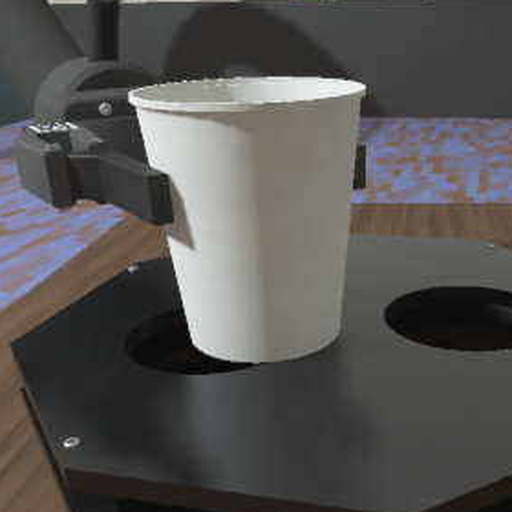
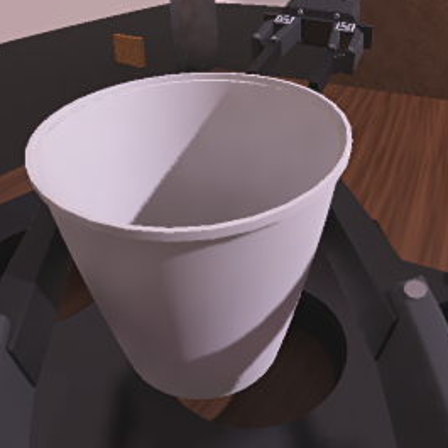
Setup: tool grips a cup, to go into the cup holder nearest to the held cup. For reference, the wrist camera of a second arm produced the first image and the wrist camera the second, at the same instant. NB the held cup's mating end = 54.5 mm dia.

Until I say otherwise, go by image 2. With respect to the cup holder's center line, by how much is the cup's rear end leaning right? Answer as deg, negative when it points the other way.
0
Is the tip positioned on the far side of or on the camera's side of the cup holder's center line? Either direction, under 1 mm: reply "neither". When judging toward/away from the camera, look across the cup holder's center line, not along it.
Far side
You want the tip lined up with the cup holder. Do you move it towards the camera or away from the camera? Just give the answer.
Towards
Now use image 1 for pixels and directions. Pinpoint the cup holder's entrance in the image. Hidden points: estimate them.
x=214, y=334
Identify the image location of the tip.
x=266, y=329
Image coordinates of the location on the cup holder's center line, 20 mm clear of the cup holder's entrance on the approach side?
x=209, y=283
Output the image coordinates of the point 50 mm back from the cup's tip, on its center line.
x=256, y=195
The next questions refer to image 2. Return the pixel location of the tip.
x=202, y=333
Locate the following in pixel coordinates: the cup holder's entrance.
x=254, y=346
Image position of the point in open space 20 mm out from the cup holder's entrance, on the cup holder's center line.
x=257, y=314
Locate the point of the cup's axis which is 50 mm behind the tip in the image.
x=195, y=235
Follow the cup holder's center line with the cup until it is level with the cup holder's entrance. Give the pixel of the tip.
x=202, y=333
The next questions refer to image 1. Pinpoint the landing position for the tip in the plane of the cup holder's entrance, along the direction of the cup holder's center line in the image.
x=266, y=330
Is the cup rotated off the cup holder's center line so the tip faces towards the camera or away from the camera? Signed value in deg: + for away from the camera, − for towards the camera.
0
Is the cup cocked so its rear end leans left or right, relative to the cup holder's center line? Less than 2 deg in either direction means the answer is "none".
none
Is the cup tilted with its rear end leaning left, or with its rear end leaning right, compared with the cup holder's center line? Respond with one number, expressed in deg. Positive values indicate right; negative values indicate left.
0
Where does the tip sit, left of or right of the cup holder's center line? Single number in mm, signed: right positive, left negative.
18.9
